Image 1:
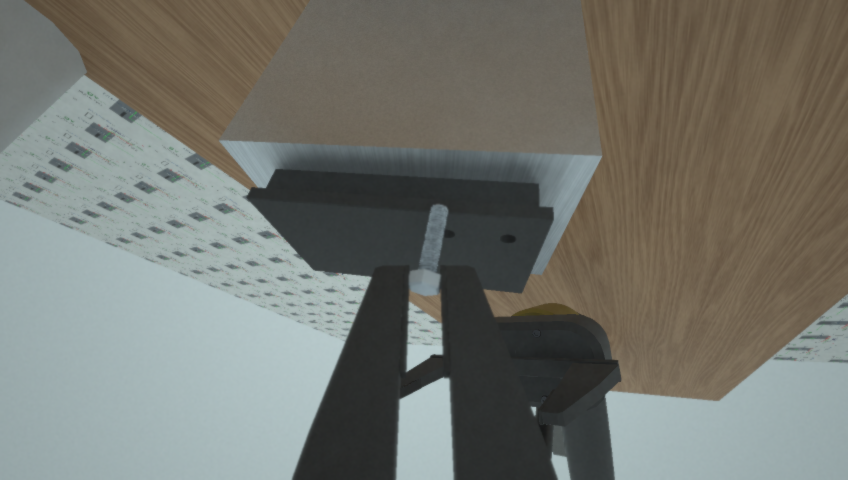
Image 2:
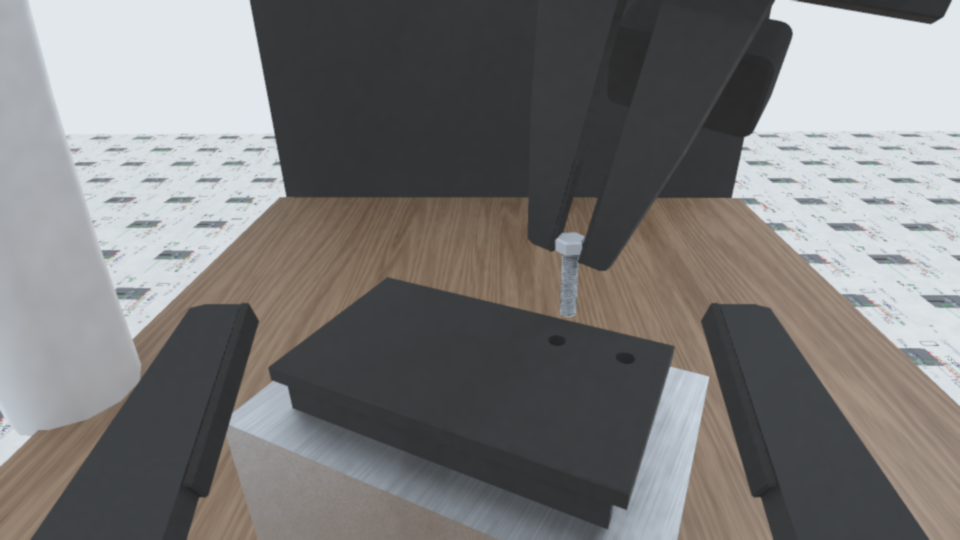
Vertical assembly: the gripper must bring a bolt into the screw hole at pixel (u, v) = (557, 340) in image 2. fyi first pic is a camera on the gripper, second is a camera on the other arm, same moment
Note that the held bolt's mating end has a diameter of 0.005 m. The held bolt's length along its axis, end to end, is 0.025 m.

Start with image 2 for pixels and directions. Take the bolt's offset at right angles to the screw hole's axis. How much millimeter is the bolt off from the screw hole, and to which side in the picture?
3 mm to the right
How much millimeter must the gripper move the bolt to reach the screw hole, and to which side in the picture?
3 mm to the left
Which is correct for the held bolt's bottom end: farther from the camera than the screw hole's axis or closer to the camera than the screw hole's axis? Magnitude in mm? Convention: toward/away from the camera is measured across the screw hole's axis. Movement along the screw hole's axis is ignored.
14 mm farther
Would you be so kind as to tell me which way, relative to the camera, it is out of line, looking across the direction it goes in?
Away from the camera
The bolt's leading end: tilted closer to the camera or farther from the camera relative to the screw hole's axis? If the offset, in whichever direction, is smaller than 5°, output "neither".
neither
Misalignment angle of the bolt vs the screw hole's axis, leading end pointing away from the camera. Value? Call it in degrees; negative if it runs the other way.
-1
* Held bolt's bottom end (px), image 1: [439, 209]
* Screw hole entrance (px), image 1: [447, 233]
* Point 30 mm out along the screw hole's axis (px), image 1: [433, 323]
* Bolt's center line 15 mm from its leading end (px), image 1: [430, 254]
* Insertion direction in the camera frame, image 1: [0.16, -0.86, 0.48]
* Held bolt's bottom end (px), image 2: [567, 313]
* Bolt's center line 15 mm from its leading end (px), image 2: [569, 269]
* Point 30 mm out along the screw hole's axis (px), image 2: [562, 245]
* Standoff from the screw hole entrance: 1 mm
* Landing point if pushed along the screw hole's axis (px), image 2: [567, 314]
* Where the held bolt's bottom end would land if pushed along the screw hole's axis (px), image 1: [439, 207]
